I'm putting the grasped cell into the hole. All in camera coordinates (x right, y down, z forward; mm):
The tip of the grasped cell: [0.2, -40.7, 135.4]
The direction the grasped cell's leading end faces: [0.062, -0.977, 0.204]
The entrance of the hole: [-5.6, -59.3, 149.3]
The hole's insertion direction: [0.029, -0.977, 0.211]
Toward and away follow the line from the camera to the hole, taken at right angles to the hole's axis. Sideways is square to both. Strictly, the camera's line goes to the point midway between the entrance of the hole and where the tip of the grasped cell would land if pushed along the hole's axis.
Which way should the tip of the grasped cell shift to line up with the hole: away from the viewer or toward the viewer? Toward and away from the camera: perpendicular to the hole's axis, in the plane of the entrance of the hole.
Away

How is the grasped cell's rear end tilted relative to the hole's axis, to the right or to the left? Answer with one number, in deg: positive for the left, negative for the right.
+2

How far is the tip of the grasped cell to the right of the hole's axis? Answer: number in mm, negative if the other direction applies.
+6

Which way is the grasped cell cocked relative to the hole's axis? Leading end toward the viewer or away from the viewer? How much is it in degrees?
0 degrees
